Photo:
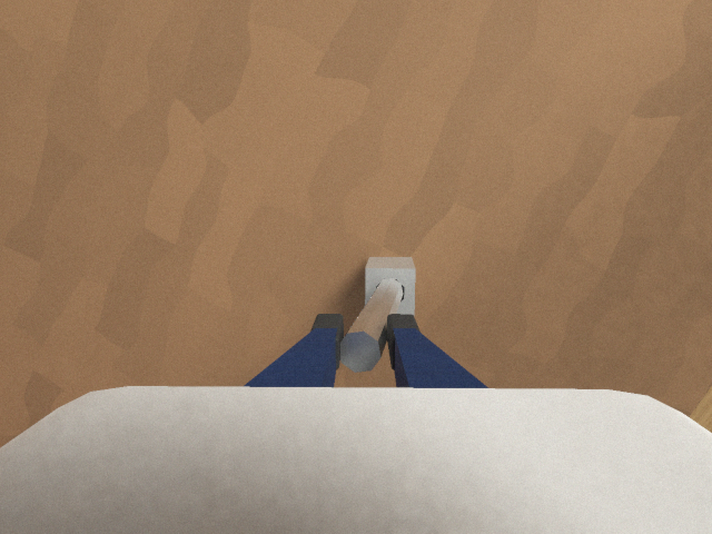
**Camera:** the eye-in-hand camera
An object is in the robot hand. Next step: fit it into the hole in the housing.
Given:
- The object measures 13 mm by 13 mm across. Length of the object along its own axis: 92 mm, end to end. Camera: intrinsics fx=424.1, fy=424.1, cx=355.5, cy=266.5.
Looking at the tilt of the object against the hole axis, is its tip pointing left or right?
Right
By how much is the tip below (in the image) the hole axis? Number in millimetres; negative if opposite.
-1.7
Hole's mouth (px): [389, 292]
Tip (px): [390, 290]
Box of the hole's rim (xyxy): [375, 278, 404, 306]
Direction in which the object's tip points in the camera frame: [0.18, -0.15, 0.97]
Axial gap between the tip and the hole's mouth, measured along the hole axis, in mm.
Can't tell exactly when looking along the axis: probably 0 to 11 mm. A side view would settle it.
